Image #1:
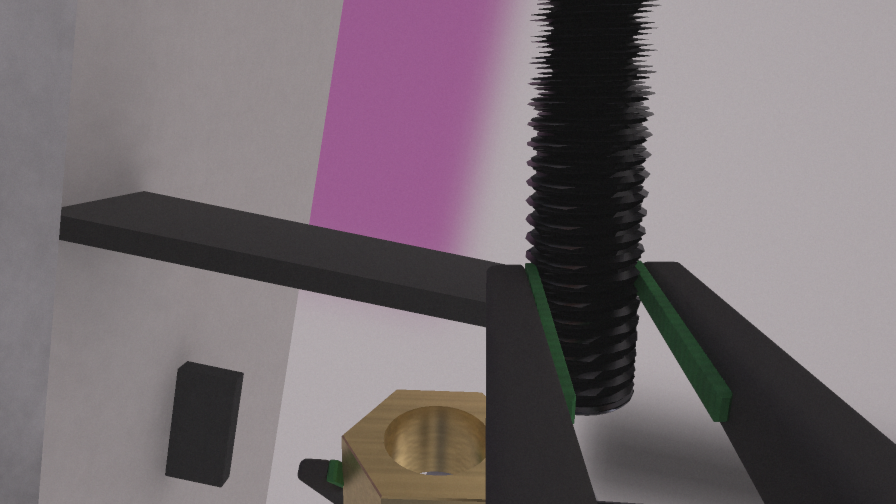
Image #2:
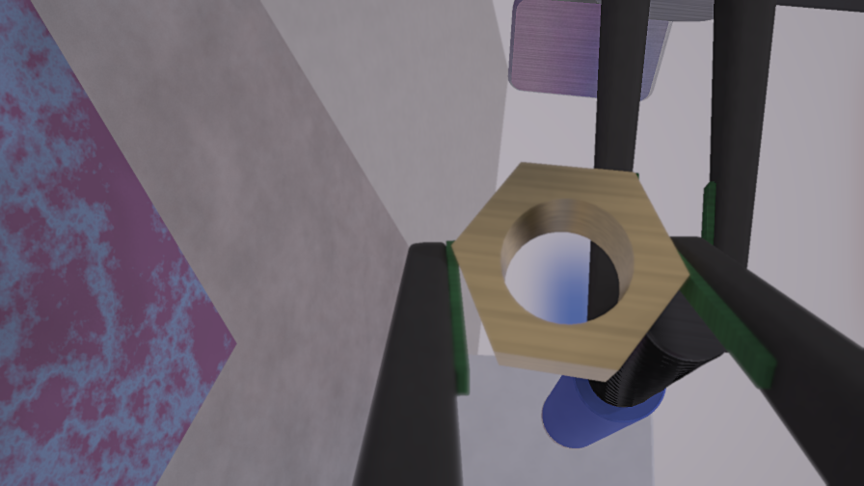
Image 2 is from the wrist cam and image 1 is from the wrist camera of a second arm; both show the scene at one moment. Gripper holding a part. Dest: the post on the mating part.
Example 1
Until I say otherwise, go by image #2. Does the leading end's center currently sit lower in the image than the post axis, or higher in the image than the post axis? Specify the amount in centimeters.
0.2 cm higher
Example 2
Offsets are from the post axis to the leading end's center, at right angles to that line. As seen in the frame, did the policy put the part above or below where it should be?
Above
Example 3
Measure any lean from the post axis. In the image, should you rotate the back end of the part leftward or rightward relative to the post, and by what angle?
Rightward, 4°
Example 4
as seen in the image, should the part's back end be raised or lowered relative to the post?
it should be raised.
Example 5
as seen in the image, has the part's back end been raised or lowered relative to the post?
it's been lowered.
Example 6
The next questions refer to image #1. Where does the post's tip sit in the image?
x=578, y=388
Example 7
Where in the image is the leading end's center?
x=437, y=438
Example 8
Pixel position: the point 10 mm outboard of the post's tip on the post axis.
x=576, y=436
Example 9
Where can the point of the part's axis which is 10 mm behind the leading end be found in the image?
x=436, y=479
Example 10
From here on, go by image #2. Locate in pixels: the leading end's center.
x=561, y=285
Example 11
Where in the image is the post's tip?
x=690, y=311
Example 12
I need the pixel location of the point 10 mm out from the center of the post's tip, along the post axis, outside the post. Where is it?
x=706, y=296
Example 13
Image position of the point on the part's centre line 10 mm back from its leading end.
x=564, y=271
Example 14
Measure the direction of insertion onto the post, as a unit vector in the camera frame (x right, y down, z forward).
[0.07, 0.37, 0.92]
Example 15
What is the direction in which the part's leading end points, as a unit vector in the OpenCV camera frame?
[0.15, 0.31, 0.94]
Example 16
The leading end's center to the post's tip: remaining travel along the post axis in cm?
1.2 cm
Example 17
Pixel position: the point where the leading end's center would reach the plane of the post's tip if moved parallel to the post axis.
x=554, y=303
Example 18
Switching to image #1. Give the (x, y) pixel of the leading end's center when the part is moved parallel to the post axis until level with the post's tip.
x=435, y=384
